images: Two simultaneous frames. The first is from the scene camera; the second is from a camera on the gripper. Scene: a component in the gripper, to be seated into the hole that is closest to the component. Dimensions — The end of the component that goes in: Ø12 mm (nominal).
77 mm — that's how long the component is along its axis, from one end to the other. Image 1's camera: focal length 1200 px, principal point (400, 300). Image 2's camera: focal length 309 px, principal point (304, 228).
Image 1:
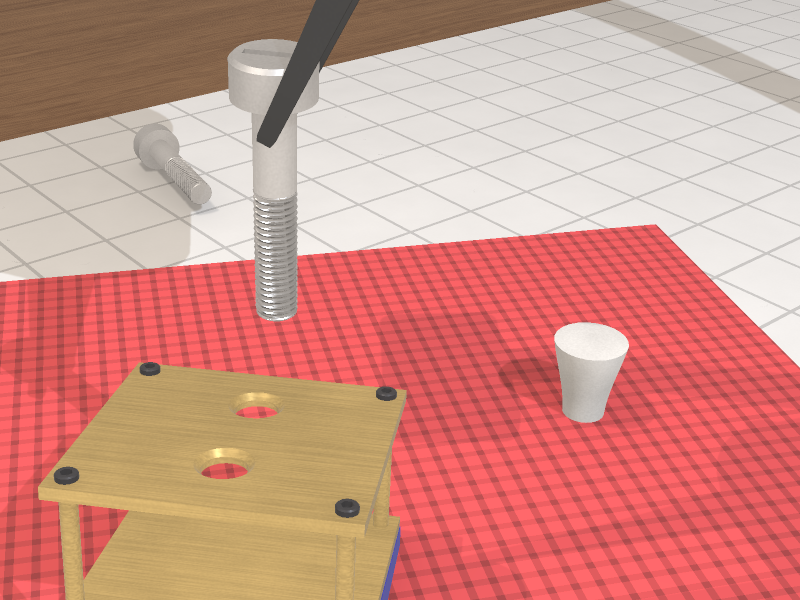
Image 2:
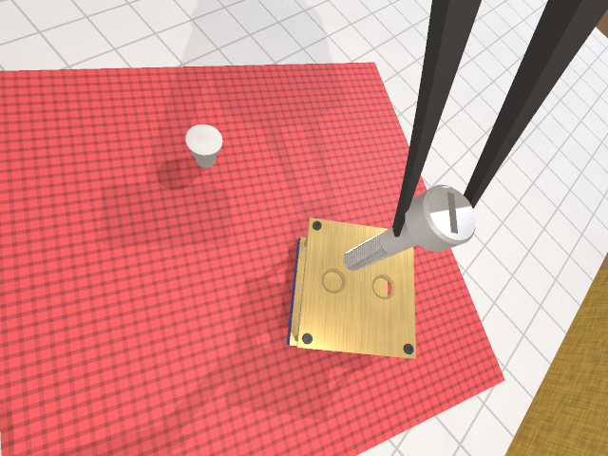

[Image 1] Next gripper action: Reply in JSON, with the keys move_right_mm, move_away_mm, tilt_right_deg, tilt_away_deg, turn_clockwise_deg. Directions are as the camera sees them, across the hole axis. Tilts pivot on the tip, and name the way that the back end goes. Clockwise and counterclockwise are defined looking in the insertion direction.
{"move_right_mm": -5.7, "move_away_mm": 4.0, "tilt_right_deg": 1, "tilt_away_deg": 10, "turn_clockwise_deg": 0}
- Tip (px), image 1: (276, 310)
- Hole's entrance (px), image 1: (256, 405)
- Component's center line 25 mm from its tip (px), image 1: (275, 234)
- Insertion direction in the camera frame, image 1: [-0.04, 0.92, 0.38]
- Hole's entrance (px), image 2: (333, 280)
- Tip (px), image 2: (352, 260)
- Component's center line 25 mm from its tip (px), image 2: (375, 249)
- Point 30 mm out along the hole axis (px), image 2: (346, 272)
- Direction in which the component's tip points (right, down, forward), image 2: [-0.32, 0.32, 0.89]
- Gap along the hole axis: 32.1 mm
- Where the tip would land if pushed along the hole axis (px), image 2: (338, 271)
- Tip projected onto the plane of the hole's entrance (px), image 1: (276, 411)
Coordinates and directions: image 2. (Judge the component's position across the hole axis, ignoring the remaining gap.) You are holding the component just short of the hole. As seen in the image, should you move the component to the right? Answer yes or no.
No
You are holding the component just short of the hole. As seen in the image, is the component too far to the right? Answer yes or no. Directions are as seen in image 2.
Yes
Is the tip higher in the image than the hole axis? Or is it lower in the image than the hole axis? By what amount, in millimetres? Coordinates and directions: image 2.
6.2 mm higher
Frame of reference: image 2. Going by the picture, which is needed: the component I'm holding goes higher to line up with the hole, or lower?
lower
